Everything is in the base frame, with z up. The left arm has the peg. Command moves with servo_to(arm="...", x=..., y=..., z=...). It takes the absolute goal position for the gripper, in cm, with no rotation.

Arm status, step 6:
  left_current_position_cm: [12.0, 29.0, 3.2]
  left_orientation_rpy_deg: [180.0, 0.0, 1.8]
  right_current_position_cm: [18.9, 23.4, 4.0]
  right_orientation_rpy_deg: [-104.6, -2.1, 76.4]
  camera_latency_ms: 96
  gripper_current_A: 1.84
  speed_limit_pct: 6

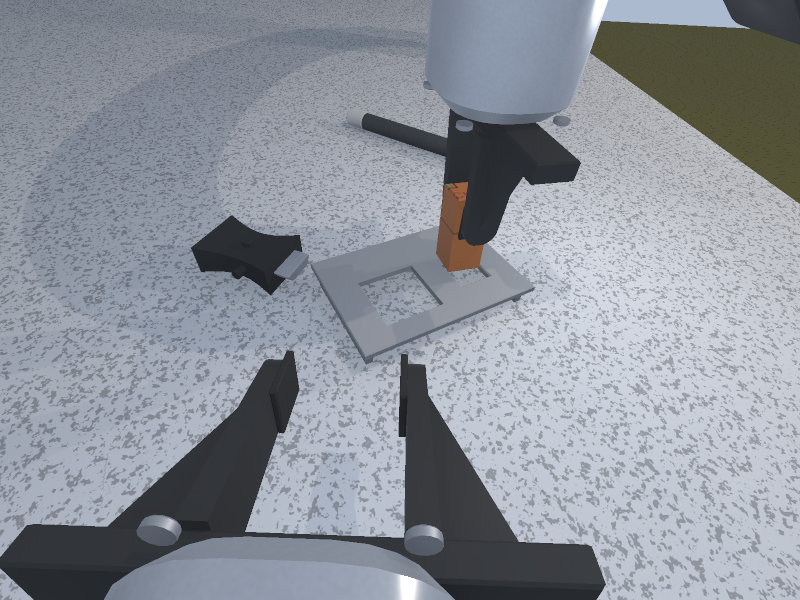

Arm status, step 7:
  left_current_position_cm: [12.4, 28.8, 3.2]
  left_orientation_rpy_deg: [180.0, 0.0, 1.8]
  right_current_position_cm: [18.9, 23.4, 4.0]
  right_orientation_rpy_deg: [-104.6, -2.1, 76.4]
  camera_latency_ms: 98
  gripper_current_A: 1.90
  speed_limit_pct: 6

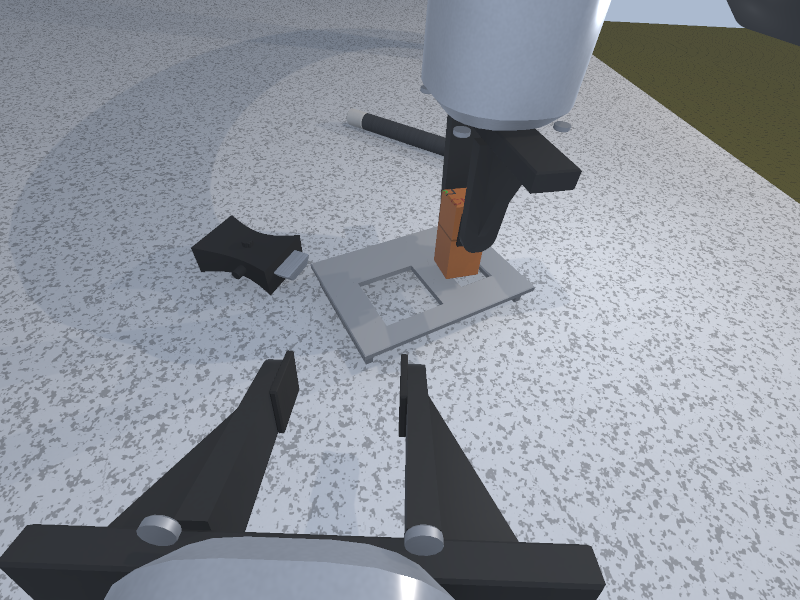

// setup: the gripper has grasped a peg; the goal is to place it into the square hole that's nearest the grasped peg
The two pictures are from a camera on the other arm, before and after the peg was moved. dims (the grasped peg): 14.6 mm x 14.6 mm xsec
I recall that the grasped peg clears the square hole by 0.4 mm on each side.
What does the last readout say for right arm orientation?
[-104.6, -2.1, 76.4]
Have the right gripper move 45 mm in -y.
servo_to(arm="right", x=18.9, y=18.9, z=4.0)
